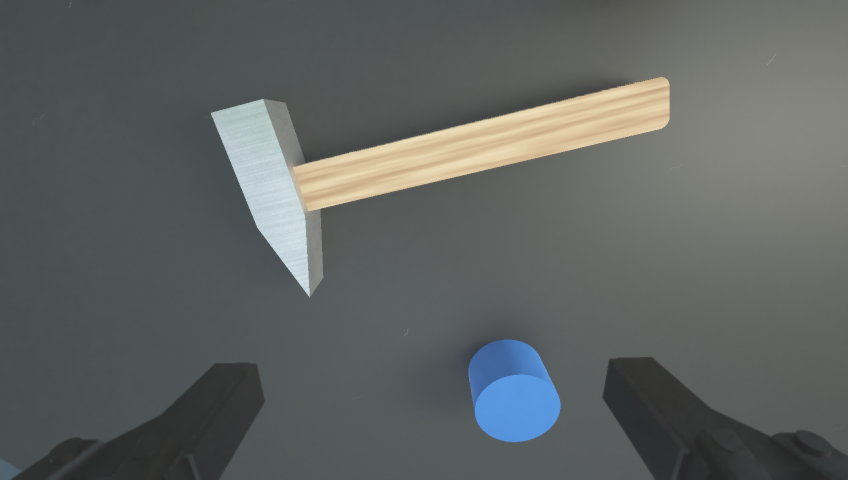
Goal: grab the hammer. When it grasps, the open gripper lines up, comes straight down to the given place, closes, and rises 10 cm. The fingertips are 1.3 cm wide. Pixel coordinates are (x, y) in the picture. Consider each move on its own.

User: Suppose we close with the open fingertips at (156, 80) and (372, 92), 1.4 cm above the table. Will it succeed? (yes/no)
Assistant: no

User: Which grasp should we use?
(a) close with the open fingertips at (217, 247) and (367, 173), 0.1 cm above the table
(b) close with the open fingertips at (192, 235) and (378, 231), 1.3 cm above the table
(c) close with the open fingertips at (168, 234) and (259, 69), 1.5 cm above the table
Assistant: (b)

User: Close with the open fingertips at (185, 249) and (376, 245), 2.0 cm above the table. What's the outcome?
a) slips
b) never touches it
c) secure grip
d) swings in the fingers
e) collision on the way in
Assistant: c

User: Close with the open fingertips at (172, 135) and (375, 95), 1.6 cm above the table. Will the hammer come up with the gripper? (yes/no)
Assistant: yes

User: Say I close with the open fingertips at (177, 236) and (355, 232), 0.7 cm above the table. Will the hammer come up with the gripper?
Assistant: Yes
